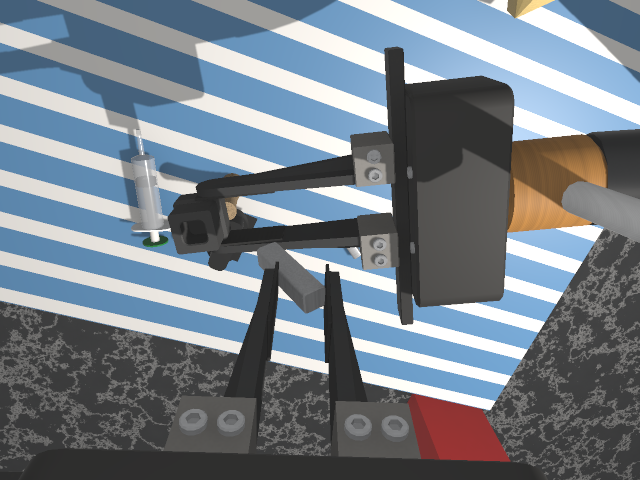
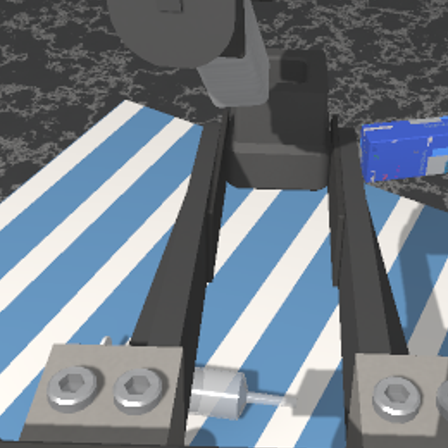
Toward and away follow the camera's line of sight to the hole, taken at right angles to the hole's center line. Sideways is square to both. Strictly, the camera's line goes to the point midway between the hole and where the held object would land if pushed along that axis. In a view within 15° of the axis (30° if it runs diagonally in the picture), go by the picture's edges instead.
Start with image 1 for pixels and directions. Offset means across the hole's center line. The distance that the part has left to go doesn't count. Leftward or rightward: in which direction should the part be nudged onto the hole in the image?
Leftward
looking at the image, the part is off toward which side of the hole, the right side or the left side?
the right side
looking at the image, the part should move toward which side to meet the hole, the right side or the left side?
the left side
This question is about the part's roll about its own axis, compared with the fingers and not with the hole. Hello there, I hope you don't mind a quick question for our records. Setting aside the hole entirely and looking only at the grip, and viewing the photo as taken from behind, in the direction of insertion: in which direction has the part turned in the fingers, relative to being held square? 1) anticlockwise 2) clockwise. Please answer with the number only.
1
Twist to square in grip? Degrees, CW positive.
+8°
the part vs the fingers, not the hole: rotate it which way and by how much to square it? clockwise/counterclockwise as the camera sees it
clockwise, 8°
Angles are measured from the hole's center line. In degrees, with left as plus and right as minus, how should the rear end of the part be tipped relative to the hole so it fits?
+33°
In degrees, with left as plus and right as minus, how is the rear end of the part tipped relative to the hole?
-33°
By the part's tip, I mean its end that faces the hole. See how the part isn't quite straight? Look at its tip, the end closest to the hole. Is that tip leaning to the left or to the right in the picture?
Left
